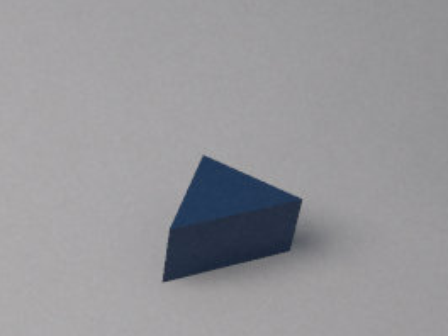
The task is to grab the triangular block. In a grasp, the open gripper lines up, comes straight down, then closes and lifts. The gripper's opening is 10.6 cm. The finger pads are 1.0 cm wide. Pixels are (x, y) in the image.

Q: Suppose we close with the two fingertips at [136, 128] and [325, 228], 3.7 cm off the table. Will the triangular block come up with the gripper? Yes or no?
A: No
